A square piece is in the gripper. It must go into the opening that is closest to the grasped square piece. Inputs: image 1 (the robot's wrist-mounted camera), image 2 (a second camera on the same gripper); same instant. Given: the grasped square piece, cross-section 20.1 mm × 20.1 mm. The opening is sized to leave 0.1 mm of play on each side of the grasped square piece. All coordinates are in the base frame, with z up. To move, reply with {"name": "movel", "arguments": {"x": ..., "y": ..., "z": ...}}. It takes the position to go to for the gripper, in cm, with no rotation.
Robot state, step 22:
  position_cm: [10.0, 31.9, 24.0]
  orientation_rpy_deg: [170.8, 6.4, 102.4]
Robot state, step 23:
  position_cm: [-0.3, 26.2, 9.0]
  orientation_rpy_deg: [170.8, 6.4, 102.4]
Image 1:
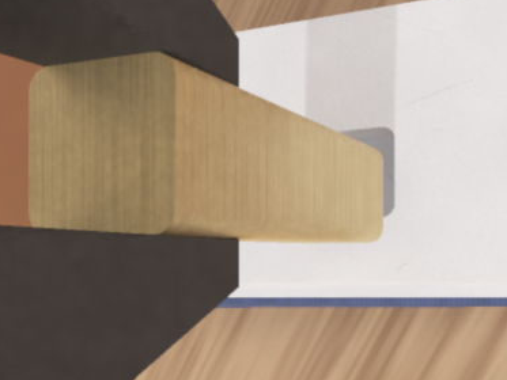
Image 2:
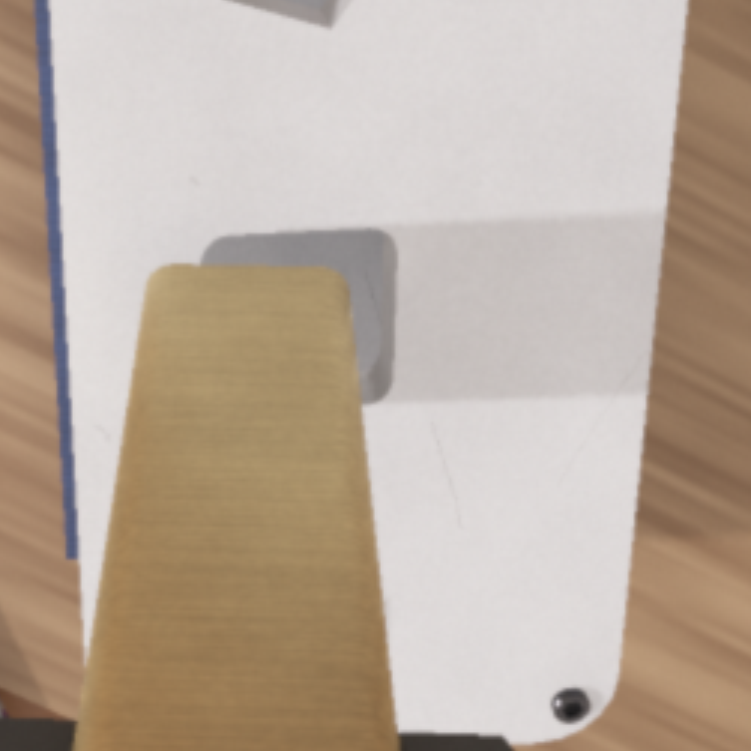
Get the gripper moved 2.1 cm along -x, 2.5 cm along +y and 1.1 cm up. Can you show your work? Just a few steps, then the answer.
Now at [-0.3, 26.2, 9.0]
Move by [-2.1, 2.5, 1.1]
x: -0.3 - 2.1 = -2.4
y: 26.2 + 2.5 = 28.7
z: 9.0 + 1.1 = 10.1
Final answer: {"name": "movel", "arguments": {"x": -2.4, "y": 28.7, "z": 10.1}}
